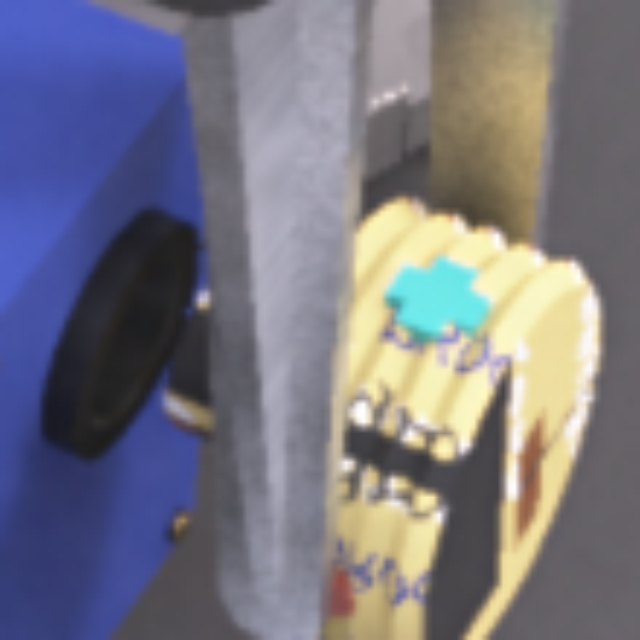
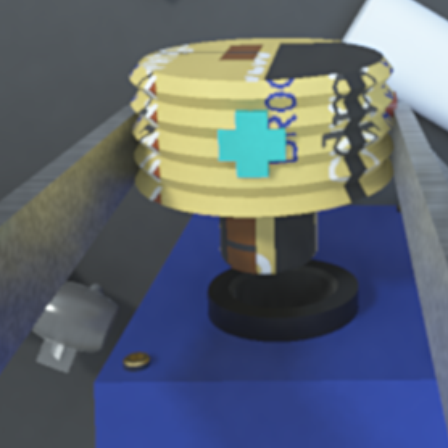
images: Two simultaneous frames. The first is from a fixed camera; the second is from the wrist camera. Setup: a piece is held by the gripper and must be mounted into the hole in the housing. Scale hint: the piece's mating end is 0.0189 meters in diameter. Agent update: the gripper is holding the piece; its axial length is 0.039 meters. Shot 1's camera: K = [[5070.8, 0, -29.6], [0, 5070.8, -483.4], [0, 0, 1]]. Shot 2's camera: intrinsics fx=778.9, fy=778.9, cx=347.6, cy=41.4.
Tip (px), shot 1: (202, 347)
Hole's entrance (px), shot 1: (139, 342)
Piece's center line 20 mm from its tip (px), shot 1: (358, 413)
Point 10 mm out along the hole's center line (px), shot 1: (215, 379)
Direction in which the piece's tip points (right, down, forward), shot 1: [-0.86, -0.30, 0.41]
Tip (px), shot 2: (269, 253)
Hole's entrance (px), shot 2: (283, 285)
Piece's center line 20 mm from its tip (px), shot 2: (266, 155)
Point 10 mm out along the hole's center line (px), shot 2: (283, 235)
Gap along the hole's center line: 6.7 mm
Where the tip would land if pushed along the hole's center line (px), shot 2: (269, 286)
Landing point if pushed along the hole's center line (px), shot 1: (151, 323)
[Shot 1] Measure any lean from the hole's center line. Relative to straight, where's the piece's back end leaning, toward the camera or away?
It's leaning toward the camera.
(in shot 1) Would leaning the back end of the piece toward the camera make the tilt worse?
Yes
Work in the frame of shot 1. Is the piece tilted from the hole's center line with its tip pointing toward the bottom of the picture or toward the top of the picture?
Down
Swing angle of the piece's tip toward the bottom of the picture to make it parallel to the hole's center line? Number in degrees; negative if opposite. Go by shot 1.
-3
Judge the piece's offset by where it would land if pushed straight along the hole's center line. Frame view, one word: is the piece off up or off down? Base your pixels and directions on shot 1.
up
